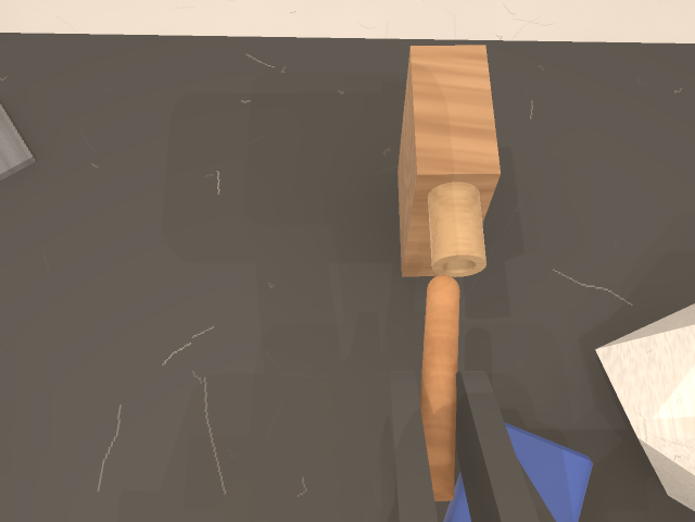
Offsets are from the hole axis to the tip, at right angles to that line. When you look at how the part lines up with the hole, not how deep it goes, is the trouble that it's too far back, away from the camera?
No
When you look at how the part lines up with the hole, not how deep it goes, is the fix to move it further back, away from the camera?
Yes
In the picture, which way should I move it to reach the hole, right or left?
right
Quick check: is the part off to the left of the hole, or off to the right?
It's off to the left.
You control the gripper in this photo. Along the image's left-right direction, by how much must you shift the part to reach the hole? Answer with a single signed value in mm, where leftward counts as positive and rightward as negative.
-2.7 mm
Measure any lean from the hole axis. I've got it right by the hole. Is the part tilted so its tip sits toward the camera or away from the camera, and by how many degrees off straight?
Tip away from the camera, 10°
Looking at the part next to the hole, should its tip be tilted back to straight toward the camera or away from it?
Its tip should be tilted back toward the camera.
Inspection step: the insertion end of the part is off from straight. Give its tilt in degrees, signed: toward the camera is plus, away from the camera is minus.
-10°
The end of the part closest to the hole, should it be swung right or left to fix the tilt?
It should be swung left.
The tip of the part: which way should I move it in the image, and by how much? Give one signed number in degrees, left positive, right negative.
5°
